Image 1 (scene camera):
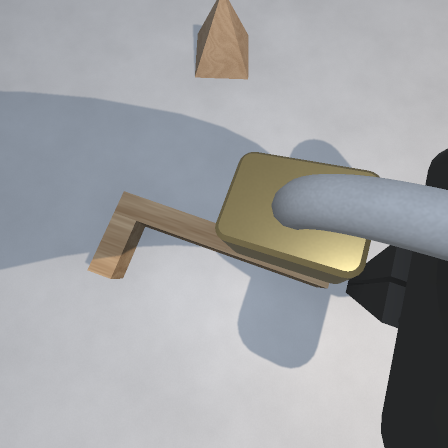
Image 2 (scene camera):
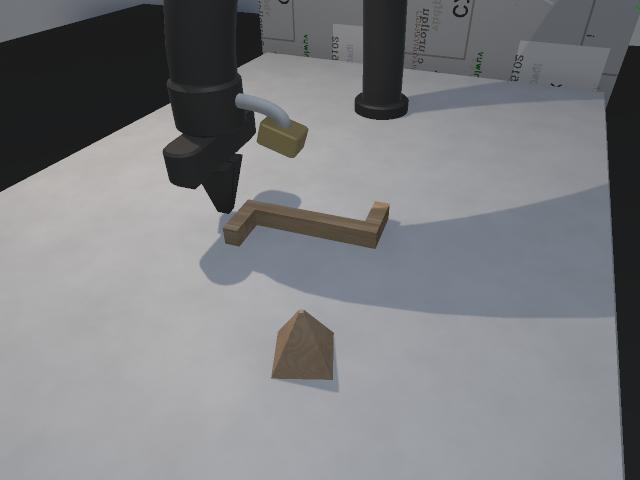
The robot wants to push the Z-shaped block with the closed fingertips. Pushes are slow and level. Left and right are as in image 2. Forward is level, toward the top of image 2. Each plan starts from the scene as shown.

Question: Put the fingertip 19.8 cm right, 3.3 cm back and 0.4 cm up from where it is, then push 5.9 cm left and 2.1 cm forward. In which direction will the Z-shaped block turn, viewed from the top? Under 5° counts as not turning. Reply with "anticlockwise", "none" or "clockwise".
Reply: anticlockwise

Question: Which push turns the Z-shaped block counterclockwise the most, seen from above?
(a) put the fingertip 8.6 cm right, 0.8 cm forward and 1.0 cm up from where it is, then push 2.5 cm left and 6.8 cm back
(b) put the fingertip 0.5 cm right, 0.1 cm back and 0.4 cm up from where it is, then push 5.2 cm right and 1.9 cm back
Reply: (a)

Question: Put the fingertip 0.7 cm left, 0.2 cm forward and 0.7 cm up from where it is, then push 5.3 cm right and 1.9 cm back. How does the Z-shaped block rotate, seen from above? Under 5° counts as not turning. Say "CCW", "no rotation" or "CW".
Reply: no rotation
